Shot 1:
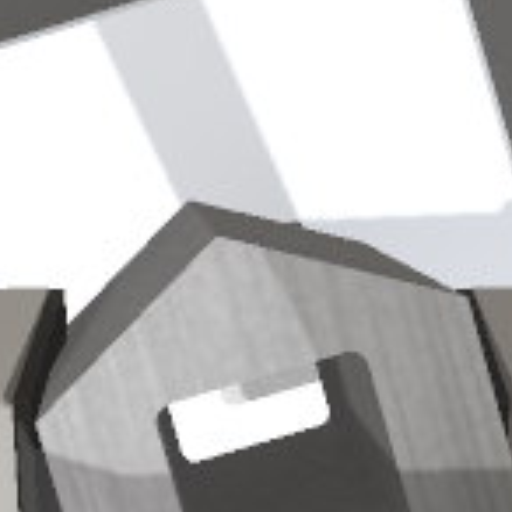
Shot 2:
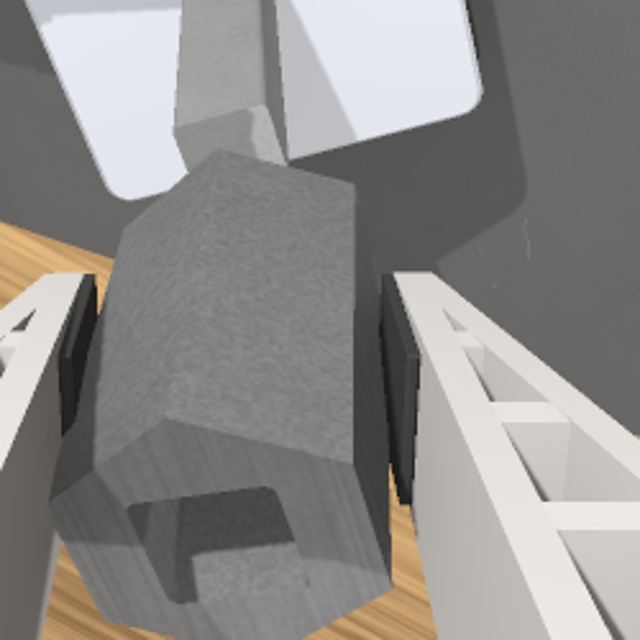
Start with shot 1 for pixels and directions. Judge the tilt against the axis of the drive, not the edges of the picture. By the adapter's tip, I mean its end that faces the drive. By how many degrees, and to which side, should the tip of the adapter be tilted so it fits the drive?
5° to the right

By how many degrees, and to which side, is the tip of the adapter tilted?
5° to the left

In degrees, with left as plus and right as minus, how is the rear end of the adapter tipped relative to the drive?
-5°

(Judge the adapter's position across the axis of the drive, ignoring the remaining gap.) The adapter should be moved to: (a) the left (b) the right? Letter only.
b

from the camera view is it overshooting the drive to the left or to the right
to the left
